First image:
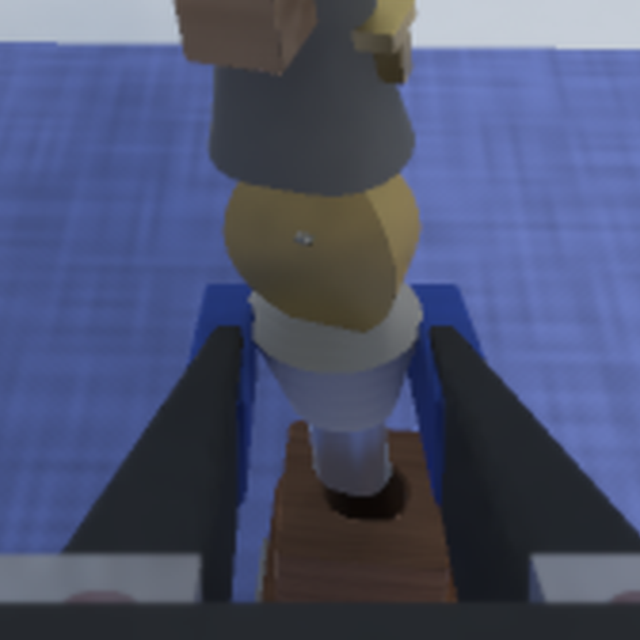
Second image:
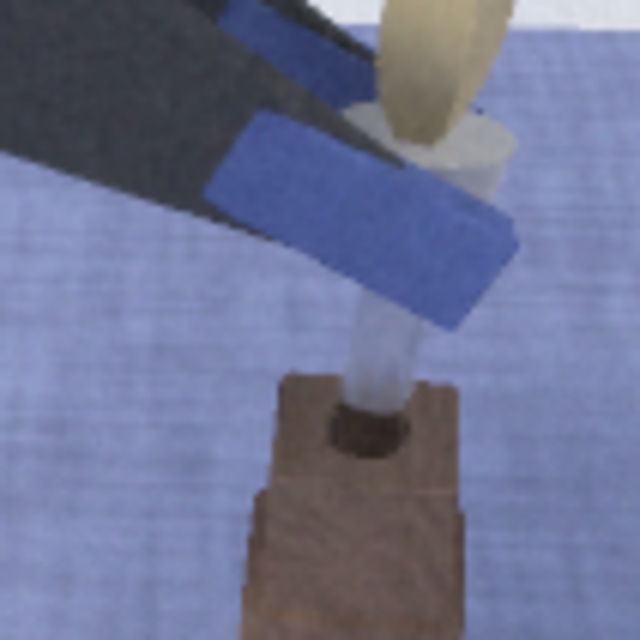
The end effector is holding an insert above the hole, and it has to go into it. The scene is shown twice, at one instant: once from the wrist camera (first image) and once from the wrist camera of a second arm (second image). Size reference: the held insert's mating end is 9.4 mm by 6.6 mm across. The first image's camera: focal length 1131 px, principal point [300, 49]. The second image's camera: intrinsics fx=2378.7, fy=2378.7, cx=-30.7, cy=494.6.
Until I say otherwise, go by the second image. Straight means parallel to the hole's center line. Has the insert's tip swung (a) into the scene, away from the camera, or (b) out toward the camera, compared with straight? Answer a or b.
b

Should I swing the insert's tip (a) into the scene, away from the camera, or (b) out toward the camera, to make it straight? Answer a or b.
a

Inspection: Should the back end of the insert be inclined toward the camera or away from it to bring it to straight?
The back end should be inclined 7° toward the camera.

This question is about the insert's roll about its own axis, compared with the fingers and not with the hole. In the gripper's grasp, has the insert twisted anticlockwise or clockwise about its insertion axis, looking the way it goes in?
Clockwise

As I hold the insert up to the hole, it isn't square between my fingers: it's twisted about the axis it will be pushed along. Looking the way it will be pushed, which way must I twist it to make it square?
Counterclockwise

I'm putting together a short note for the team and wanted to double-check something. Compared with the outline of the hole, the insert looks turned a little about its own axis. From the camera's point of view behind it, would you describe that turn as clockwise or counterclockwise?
Clockwise

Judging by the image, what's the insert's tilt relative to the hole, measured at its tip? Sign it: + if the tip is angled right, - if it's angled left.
-5°

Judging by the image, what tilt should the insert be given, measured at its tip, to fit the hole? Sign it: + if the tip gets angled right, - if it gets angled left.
5°

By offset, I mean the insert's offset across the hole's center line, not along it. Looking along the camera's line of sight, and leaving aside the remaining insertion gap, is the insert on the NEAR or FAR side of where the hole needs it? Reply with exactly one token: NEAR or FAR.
FAR
